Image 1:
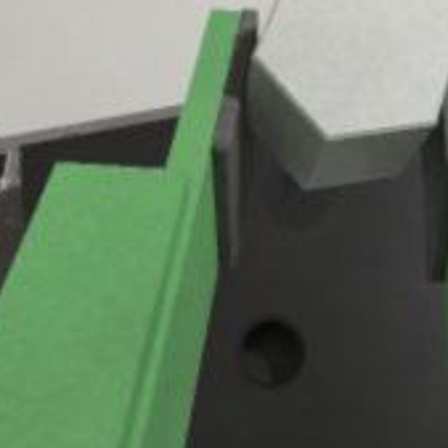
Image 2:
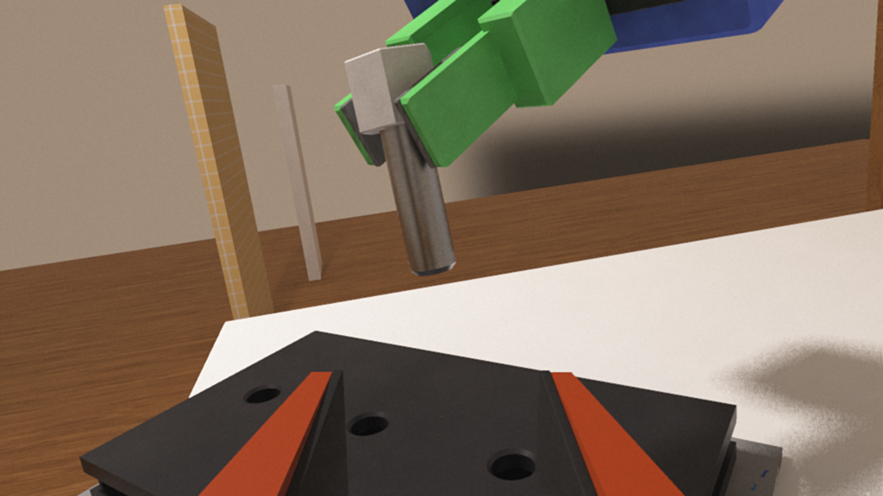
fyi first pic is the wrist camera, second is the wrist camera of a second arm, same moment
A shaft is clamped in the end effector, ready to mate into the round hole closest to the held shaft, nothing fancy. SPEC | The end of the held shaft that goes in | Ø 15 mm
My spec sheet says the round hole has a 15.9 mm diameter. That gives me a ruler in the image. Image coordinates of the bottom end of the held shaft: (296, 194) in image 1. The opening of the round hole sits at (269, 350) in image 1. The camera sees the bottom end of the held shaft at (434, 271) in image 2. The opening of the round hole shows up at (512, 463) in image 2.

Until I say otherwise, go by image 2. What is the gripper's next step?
Swing the shaft's top 5° to the right and 7° toward the viewer, pivoting on its tip. Shift the shaft 18.5 mm to the right and 6.6 mm away from the viewer. Then slide it straight in.
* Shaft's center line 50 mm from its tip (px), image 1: (338, 95)
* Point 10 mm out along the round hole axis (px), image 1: (267, 344)
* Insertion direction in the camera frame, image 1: [-0.01, 0.47, 0.88]
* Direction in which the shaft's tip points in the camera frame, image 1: [-0.15, 0.45, 0.88]
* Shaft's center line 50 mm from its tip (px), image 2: (400, 112)
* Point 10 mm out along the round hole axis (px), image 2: (510, 439)
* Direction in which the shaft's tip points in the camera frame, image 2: [0.20, 0.97, 0.14]
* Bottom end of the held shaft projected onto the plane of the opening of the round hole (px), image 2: (461, 480)
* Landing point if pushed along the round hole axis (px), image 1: (302, 281)

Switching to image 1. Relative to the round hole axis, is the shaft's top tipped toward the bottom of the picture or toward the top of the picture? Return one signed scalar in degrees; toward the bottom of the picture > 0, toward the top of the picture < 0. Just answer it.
1

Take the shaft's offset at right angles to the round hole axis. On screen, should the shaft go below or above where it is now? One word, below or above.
below

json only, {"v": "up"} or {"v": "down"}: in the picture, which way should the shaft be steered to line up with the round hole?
{"v": "down"}
